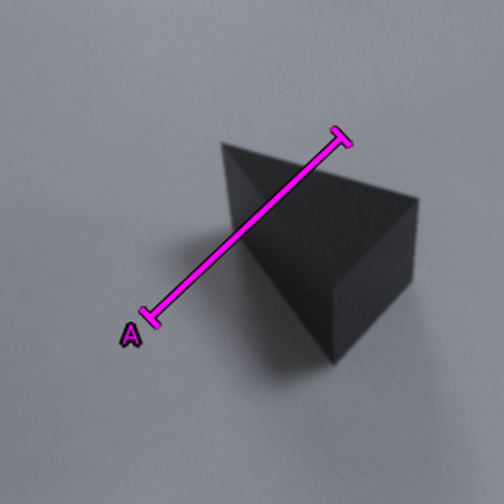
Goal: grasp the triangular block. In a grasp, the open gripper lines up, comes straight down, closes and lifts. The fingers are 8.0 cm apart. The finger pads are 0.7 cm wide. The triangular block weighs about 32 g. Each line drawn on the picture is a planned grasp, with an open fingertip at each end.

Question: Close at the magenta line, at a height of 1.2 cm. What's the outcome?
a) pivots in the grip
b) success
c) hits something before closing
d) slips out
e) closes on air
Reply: b
